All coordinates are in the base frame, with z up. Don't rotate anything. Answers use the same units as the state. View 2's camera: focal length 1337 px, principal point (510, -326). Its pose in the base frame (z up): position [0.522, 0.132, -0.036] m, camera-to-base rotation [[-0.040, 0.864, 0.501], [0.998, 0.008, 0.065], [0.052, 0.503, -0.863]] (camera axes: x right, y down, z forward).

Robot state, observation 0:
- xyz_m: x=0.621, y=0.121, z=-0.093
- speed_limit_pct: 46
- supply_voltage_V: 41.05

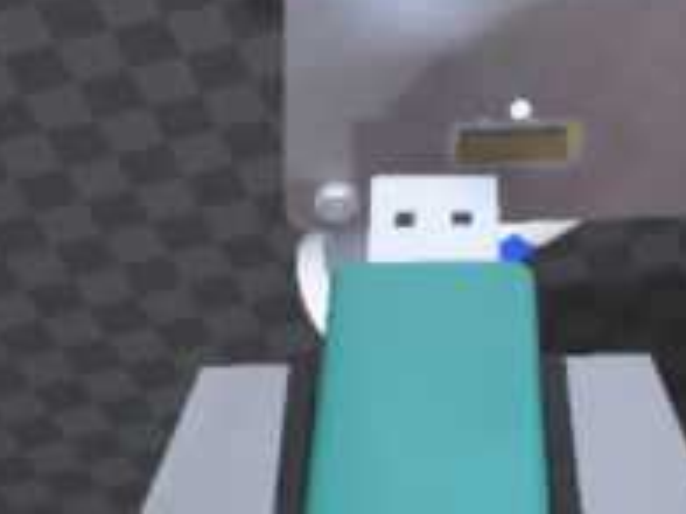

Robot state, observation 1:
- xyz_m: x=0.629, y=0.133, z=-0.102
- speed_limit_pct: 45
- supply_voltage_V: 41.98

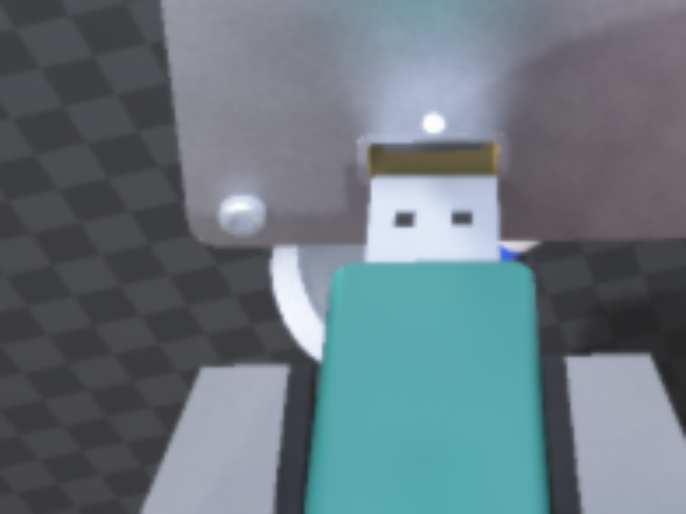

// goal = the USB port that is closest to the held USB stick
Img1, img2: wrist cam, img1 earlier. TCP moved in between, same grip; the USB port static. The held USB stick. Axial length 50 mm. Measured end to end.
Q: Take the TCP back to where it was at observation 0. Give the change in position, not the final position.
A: x=-0.008, y=-0.012, z=0.009
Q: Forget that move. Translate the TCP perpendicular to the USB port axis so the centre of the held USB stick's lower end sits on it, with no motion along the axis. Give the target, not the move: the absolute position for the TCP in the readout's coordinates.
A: x=0.627, y=0.133, z=-0.102
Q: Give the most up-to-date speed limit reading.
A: 45%
